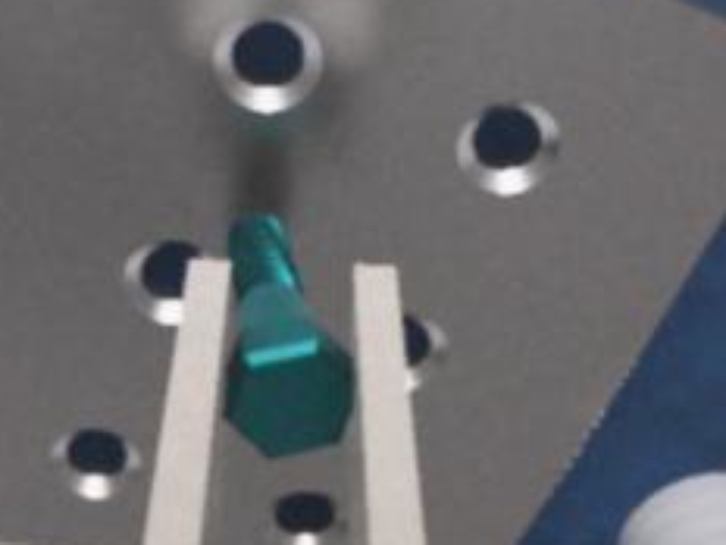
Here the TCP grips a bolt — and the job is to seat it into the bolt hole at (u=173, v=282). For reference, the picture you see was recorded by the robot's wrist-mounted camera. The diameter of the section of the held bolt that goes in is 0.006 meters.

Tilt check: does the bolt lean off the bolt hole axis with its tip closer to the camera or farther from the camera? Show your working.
Tip at (256, 241)
30 mm back along its center line: (292, 400)
If it were straight, that would be at (257, 449)
The difference has a component of 47.0 px closer to the camera
At about 10.17 px/mm, that's 47.0 / 10.17 = 4.6 mm
Its tail end leans asin(4.6 / 30) = 9° that way, so its tip points farther from the camera
=> Farther
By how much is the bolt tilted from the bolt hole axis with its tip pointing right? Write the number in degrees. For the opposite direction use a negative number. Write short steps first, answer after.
Tip at (256, 241)
30 mm back along its center line: (292, 400)
If it were straight, that would be at (257, 449)
The difference has a component of 30.9 px right
At about 13.34 px/mm, that's 30.9 / 13.34 = 2.3 mm
Its tail end leans asin(2.3 / 30) = 4° that way, so its tip points left
=> -4
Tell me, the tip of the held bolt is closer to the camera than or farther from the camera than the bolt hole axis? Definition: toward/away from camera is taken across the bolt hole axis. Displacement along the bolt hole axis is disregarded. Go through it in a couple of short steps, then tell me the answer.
Tip at (256, 241), bolt hole at (173, 282)
Gap along the axis ≈ 0.6 mm
Pushed straight in, it lands at (256, 237)
Its miss has a component of 48.7 px closer to the camera
Scale that way ≈ 8.79 px/mm
Offset = 48.7 / 8.79 = 5.5 mm
=> Closer
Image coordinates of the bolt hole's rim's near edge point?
(173, 253)
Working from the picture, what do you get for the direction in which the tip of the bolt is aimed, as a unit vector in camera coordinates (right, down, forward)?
[-0.14, -0.25, 0.96]
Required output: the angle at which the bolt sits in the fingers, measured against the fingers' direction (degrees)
8
